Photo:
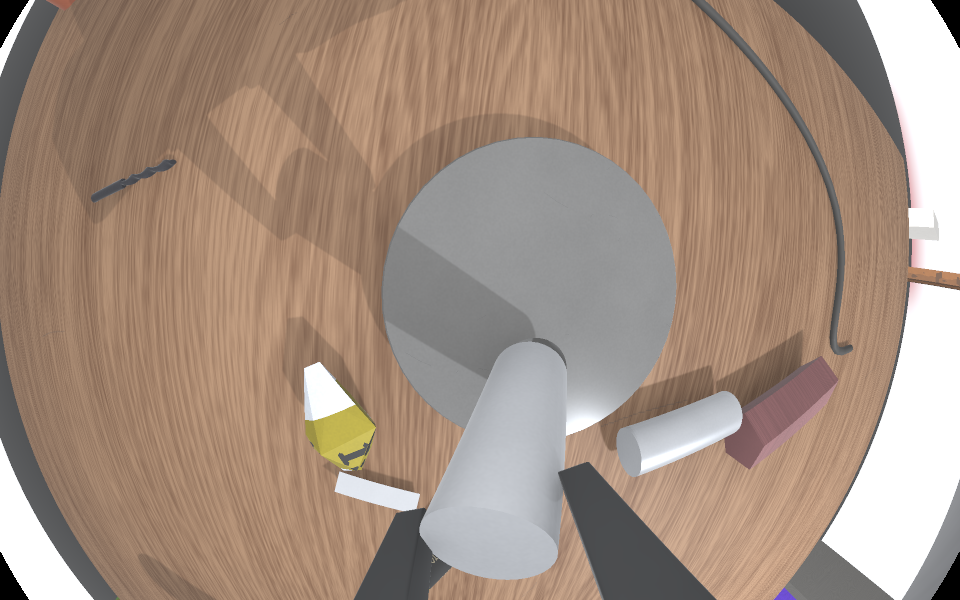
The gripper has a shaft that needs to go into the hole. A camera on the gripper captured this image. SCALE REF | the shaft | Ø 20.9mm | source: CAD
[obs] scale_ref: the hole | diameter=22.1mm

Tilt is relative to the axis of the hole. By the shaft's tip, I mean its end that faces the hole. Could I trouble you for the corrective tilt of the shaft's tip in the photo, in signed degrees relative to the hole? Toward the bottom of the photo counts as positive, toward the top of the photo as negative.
+8°
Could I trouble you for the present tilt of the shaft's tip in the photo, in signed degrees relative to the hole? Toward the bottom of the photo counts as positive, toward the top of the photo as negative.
-8°
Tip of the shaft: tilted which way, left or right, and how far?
20° to the right
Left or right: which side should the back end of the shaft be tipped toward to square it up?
Right
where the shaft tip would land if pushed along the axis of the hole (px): (523, 367)
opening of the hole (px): (532, 373)
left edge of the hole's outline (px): (496, 375)
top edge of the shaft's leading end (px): (530, 341)
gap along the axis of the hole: 7.0 mm
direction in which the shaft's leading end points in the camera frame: [0.23, -0.27, 0.93]
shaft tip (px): (529, 375)
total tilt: 22°
